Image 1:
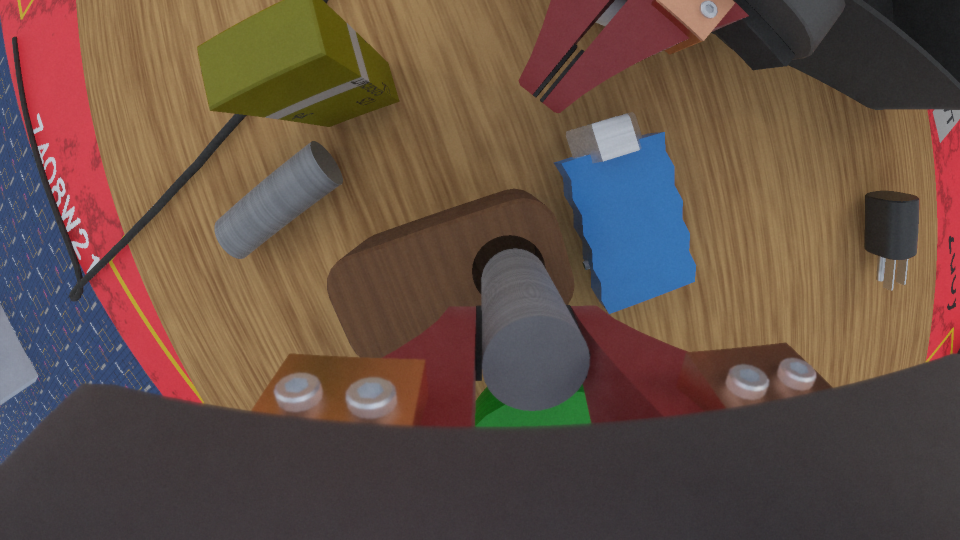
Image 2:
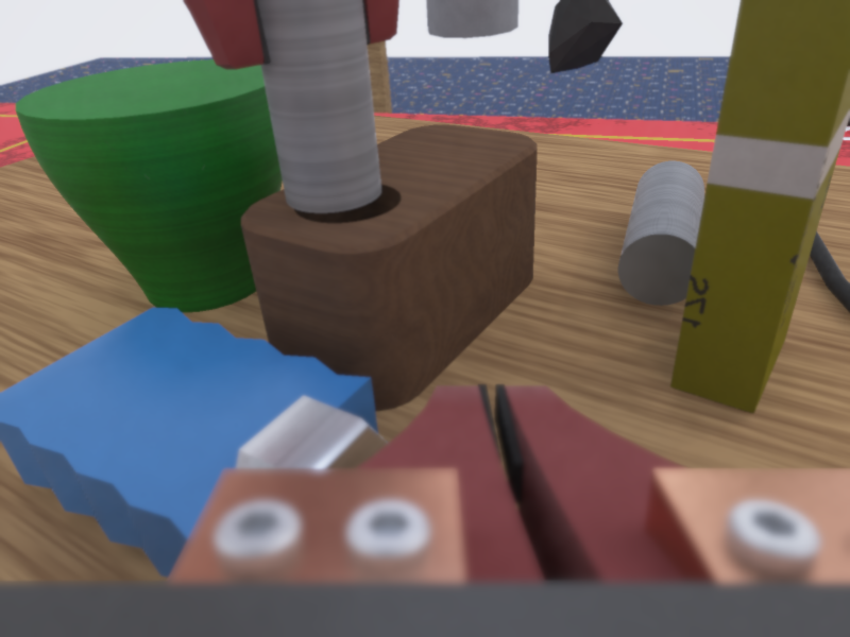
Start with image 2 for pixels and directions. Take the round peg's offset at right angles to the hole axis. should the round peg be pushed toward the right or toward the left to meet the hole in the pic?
toward the right

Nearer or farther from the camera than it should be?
farther

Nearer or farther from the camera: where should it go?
nearer

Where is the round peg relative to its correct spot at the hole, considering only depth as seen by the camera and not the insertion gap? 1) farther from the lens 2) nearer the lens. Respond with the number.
1
